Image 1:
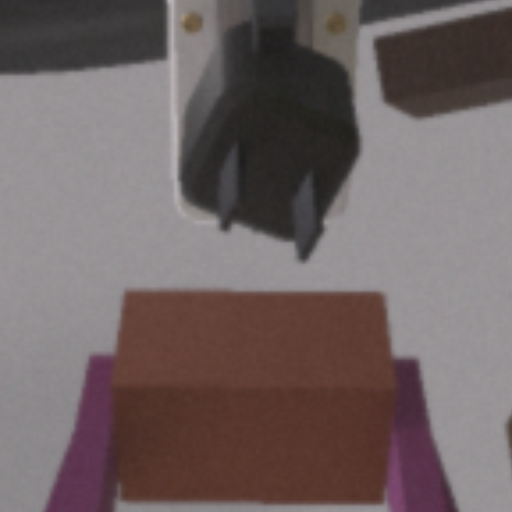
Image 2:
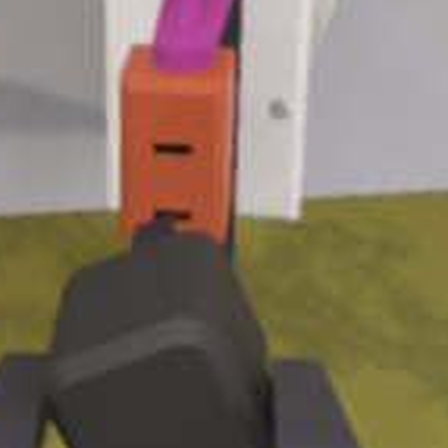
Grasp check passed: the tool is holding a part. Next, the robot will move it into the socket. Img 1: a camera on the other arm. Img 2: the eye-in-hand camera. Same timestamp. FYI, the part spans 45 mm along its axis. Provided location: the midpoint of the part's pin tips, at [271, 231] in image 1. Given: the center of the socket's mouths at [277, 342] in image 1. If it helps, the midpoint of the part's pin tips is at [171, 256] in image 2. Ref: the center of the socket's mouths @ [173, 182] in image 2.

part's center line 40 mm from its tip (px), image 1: [266, 108]
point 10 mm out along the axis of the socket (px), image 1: [277, 293]
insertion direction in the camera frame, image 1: [-0.01, 0.60, -0.80]
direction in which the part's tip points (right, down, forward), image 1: [0.00, 0.55, -0.84]
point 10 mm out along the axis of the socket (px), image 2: [167, 208]
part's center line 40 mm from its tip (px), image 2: [158, 405]
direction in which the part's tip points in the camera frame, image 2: [-0.02, -0.36, 0.93]
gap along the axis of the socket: 27.7 mm
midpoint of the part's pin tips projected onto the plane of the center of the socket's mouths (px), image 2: [188, 180]
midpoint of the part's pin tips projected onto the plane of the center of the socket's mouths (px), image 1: [272, 357]
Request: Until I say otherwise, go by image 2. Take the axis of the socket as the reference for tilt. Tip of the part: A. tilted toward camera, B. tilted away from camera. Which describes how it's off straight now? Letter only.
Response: B
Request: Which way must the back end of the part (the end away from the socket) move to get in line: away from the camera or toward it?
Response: Away from the camera
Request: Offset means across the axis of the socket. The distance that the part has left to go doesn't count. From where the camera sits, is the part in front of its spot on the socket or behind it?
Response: in front
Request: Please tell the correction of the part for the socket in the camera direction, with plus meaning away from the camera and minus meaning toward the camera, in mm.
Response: +1.1 mm
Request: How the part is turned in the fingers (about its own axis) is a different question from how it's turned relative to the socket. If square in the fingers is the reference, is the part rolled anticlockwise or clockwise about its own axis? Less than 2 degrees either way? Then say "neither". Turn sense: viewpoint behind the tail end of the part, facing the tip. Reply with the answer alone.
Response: anticlockwise
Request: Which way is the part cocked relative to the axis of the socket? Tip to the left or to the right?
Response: left
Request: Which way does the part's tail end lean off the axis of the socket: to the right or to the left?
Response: right
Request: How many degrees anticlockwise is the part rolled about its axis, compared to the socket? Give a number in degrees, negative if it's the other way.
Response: 24
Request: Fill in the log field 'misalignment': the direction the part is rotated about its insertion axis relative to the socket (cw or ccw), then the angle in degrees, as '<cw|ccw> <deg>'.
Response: ccw 24
